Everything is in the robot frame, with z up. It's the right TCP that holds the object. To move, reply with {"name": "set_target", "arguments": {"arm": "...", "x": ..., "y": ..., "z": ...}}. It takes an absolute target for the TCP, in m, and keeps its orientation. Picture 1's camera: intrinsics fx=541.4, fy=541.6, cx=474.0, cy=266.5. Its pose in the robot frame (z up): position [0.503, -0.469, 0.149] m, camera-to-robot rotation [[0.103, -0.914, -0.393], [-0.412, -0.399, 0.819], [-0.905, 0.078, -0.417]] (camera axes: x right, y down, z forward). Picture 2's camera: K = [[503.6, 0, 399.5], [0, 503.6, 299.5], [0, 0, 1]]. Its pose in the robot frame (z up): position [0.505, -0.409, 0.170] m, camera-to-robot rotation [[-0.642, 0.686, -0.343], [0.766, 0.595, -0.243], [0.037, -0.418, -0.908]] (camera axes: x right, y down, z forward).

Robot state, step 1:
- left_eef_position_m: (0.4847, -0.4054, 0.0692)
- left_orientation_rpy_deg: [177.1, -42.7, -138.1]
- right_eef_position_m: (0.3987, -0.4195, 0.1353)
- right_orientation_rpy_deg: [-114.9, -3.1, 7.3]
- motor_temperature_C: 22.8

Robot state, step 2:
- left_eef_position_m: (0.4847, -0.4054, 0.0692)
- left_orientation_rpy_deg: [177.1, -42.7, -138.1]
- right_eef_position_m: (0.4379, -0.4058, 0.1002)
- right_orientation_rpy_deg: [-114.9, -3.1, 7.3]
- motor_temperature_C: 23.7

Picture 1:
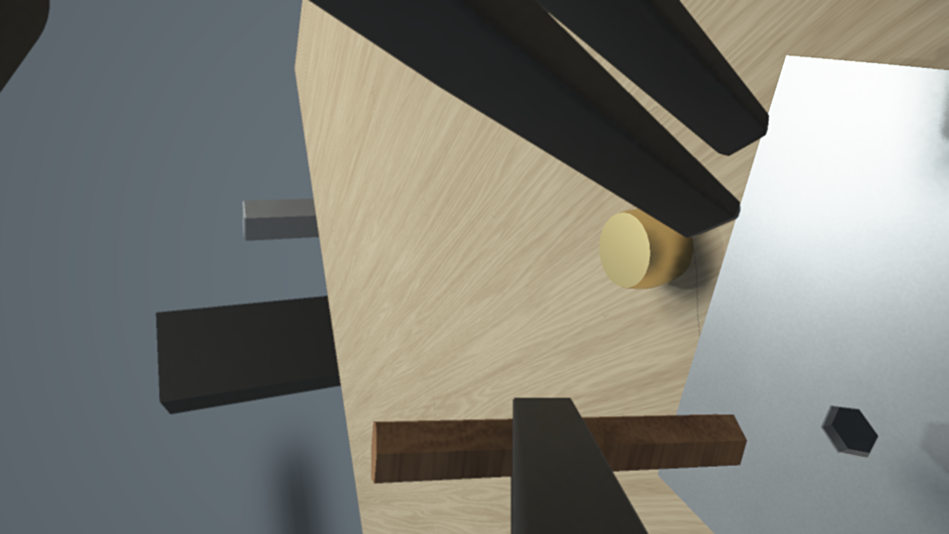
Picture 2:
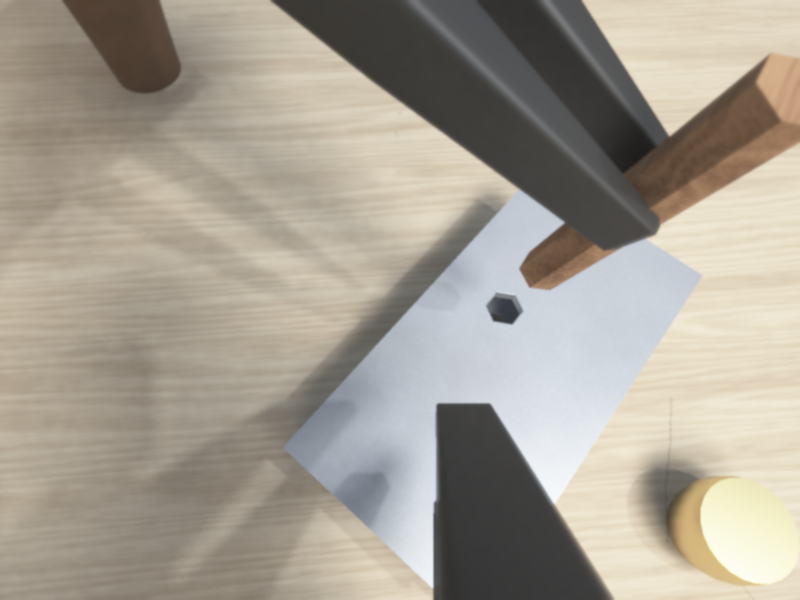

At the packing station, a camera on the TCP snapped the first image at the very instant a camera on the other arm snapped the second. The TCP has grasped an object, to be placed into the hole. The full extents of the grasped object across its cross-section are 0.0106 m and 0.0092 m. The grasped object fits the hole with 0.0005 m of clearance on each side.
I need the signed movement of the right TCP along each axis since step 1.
(0.0392, 0.0137, -0.0351)
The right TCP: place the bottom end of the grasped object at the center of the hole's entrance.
{"name": "set_target", "arguments": {"arm": "right", "x": 0.4339, "y": -0.4096, "z": 0.0658}}
